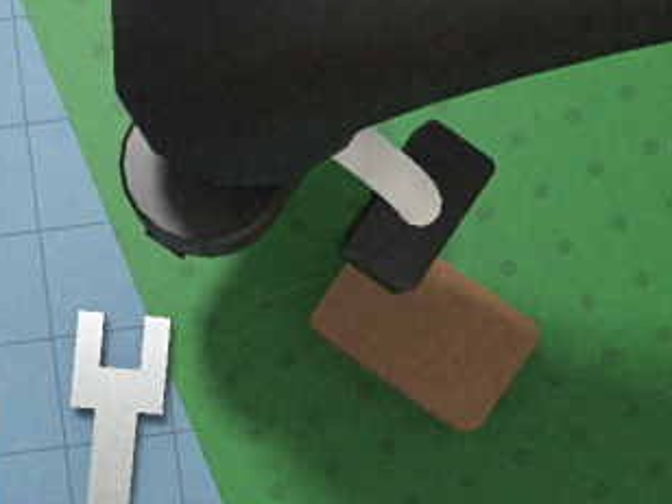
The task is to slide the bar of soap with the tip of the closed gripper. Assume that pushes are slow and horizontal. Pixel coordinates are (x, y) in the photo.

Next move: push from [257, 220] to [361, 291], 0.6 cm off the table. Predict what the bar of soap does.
It slides along with almost no turn.
